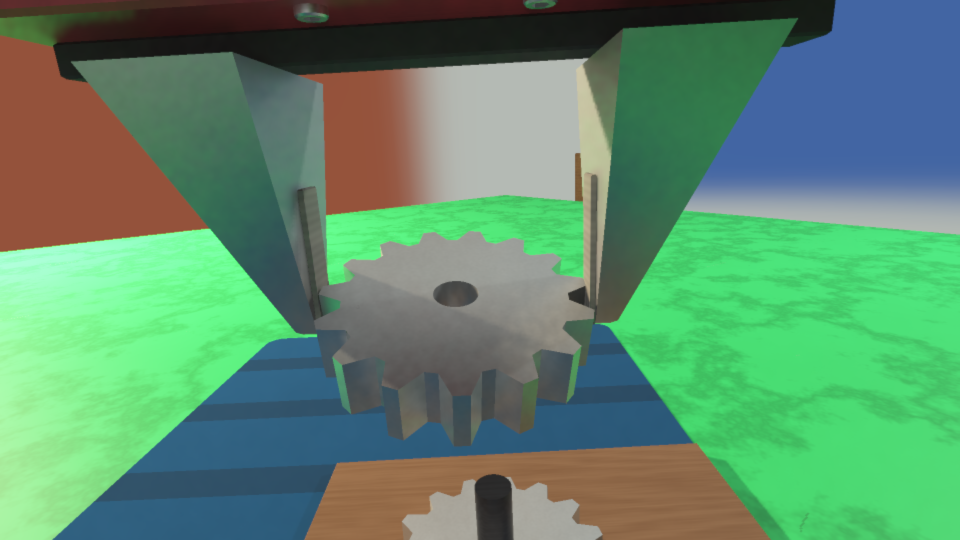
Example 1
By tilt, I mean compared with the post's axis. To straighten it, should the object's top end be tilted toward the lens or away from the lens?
Away from the lens, 18 degrees.
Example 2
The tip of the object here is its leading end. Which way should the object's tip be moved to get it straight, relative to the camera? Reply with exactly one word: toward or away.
toward
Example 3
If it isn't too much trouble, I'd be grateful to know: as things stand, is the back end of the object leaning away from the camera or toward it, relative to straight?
Toward
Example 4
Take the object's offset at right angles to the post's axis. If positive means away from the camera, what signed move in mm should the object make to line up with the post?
+2 mm
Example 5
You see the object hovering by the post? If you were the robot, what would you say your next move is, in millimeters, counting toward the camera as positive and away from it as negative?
-2 mm
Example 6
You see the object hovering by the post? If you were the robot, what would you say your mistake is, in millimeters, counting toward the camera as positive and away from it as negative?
+2 mm
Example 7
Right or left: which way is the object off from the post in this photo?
It's off to the left.
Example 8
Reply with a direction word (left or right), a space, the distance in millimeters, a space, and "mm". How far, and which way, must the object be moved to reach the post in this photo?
right 6 mm
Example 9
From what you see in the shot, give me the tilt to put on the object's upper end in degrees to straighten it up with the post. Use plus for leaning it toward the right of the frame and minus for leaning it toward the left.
-3°
